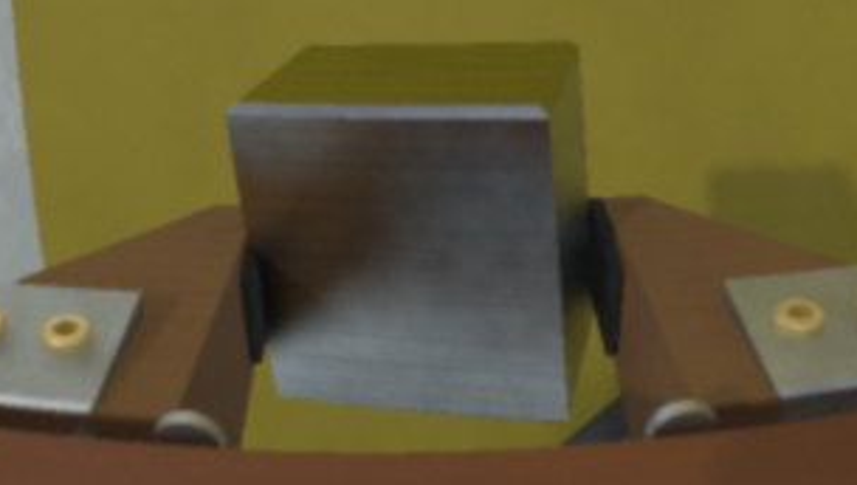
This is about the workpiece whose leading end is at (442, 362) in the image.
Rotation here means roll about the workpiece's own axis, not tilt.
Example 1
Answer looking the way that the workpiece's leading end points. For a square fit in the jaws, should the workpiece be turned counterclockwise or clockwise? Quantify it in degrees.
16 degrees counterclockwise

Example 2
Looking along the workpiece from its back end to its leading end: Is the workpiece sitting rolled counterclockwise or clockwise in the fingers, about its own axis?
Clockwise

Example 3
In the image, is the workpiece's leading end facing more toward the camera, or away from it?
Away

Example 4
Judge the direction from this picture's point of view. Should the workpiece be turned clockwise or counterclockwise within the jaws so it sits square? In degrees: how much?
16 degrees counterclockwise
